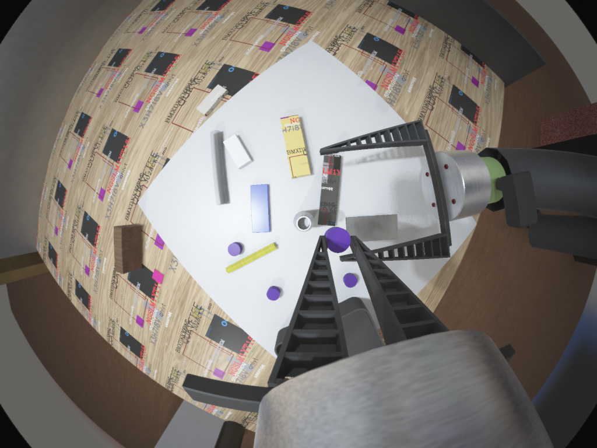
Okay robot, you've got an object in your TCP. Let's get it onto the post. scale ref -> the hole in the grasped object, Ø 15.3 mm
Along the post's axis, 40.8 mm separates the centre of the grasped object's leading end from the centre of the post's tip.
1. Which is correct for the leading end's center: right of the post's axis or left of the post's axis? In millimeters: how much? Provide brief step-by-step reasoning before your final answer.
Leading end at (335, 238), post at (303, 223)
Gap along the axis ≈ 40.8 mm
Pushed straight on, it lands at (329, 232)
Its miss has a component of 25.5 px right
Scale that way ≈ 1.05 px/mm
Offset = 25.5 / 1.05 = 24.3 mm
Final answer: right, 24.3 mm

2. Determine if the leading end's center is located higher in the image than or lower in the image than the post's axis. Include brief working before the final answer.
Leading end at (335, 238), post at (303, 223)
Gap along the axis ≈ 40.8 mm
Pushed straight on, it lands at (329, 232)
Its miss has a component of 9.4 px down in the image
Scale that way ≈ 1.05 px/mm
Offset = 9.4 / 1.05 = 9.0 mm
Final answer: lower
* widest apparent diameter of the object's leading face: 24 px
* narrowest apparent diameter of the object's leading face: 23 px
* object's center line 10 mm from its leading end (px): (337, 240)
